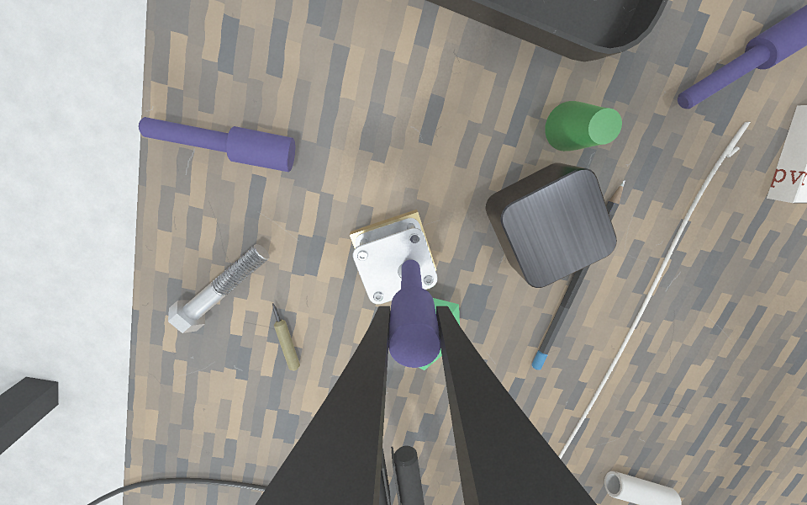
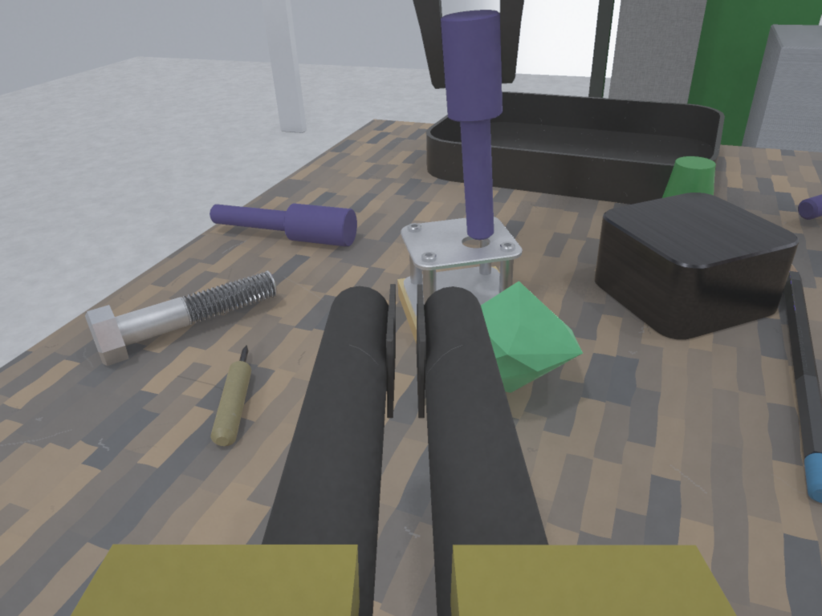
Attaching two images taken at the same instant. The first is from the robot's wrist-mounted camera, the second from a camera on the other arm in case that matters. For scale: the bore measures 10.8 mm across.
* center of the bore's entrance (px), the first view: (407, 271)
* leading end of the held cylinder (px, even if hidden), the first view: (410, 267)
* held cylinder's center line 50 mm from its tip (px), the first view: (412, 310)
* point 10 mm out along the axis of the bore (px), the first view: (408, 278)
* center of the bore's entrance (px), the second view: (475, 241)
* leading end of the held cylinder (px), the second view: (480, 235)
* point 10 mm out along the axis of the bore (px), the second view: (476, 217)
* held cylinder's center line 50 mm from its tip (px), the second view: (474, 101)
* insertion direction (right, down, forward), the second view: [0.04, 0.85, 0.53]
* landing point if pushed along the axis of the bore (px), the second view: (480, 238)
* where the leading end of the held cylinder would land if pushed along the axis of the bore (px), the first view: (410, 266)
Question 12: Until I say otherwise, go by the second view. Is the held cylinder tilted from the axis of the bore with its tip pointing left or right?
right
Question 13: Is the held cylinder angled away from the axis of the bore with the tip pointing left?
no
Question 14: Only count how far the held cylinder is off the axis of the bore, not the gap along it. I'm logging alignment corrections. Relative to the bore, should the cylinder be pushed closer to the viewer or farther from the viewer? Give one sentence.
It should be pushed closer to the viewer.
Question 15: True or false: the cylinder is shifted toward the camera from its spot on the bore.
False
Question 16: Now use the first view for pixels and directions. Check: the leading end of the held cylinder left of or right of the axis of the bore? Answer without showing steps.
right
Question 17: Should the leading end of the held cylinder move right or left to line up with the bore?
left
